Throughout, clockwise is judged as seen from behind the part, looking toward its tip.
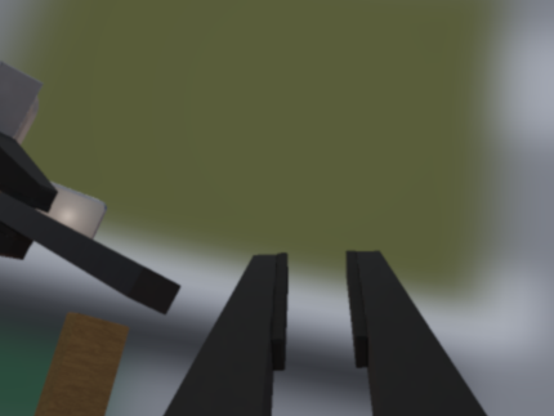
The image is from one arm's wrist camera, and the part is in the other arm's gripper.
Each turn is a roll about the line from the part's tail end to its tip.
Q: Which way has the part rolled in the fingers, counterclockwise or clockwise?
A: Counterclockwise
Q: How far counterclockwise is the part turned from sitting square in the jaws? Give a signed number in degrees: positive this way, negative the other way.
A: 6
